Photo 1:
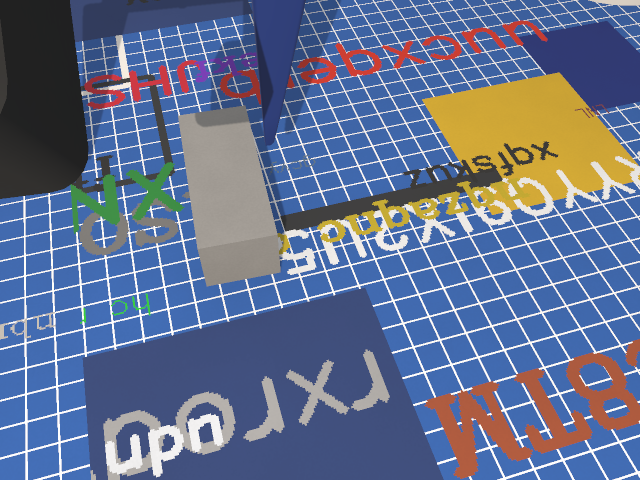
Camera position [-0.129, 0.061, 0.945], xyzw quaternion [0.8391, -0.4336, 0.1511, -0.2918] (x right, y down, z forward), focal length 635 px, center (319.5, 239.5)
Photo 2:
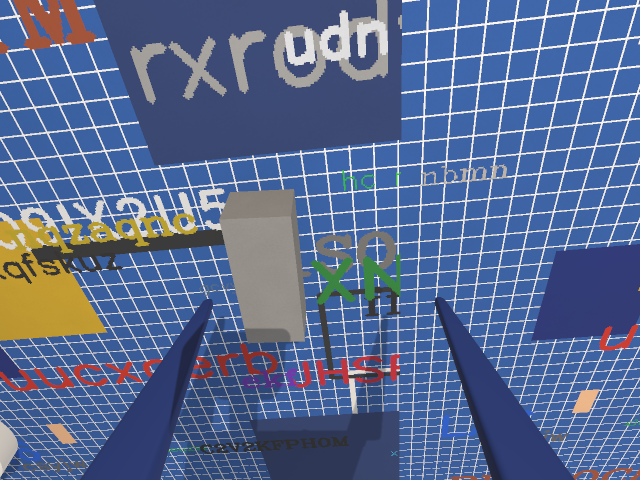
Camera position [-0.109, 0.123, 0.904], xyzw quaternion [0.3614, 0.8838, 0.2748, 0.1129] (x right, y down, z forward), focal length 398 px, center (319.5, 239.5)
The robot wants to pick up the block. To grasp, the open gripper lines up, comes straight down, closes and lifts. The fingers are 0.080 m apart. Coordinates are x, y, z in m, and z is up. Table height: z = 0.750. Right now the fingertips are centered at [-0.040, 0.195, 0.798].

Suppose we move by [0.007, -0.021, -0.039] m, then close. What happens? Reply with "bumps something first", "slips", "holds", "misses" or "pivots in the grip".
holds
